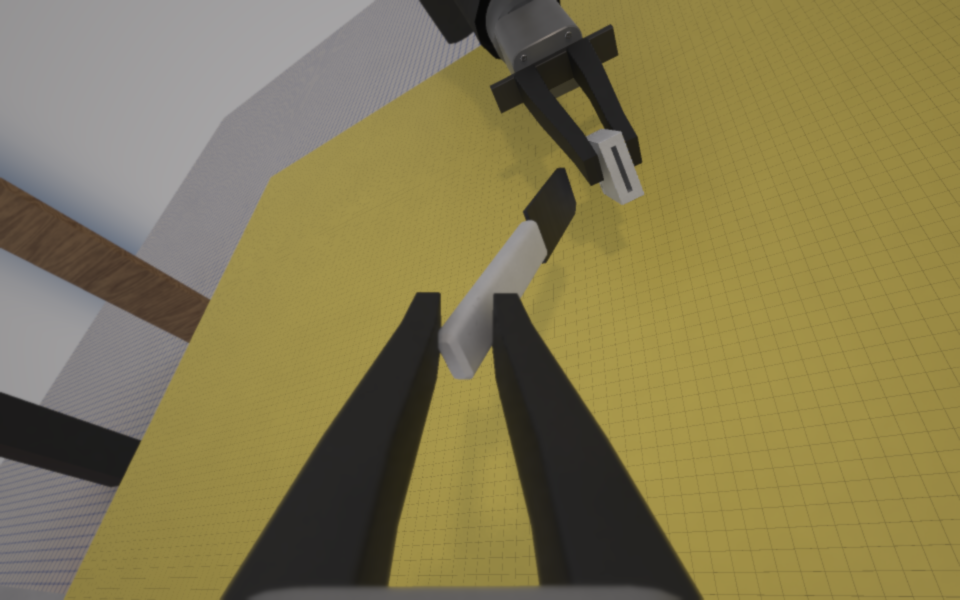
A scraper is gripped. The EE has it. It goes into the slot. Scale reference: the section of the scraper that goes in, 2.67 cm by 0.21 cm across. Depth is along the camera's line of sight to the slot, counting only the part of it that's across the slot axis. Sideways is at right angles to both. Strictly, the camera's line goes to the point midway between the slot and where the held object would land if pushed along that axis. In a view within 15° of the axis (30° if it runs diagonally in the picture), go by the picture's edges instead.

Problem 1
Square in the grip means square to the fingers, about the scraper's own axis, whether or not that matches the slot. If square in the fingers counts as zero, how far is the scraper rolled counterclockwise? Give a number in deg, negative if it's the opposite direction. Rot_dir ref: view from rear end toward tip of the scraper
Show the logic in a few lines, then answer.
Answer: Across its tip, its midline runs from (564, 167) to (575, 203)
Square in the fingers, that would run from (572, 167) to (567, 203)
So it's rolled about 26° counterclockwise
Final answer: 26

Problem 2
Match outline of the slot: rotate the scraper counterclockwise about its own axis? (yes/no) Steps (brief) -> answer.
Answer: Across its tip, its midline runs from (564, 167) to (575, 203)
Matched to the slot, that would run from (562, 168) to (577, 202)
So it's rolled about 5° clockwise
Final answer: yes

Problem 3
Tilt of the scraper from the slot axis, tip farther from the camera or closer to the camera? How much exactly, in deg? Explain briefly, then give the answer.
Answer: Tip at (569, 185)
50 mm back along its center line: (542, 225)
If it were straight, that would be at (591, 201)
The difference has a component of 26.9 px closer to the camera
At about 2.12 px/mm, that's 26.9 / 2.12 = 12.7 mm
Its rear end leans asin(12.7 / 50) = 15° that way, so its tip points farther from the camera
Final answer: farther, 15°

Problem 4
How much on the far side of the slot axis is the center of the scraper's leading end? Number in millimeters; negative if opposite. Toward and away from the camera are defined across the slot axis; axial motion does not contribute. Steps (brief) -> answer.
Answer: Tip at (569, 185), slot at (621, 169)
Gap along the axis ≈ 11.7 mm
Pushed straight in, it lands at (566, 182)
Its miss has a component of 42.1 px closer to the camera
Scale that way ≈ 1.72 px/mm
Offset = 42.1 / 1.72 = 24.5 mm
Final answer: -24.5

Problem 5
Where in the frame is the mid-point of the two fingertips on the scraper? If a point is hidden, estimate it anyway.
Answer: (466, 319)

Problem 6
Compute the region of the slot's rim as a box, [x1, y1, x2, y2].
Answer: [610, 145, 633, 192]

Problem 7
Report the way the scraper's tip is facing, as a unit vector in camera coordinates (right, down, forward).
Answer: [0.39, -0.54, 0.74]

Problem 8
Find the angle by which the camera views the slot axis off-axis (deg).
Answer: 18°

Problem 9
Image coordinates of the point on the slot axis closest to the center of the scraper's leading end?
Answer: (628, 171)
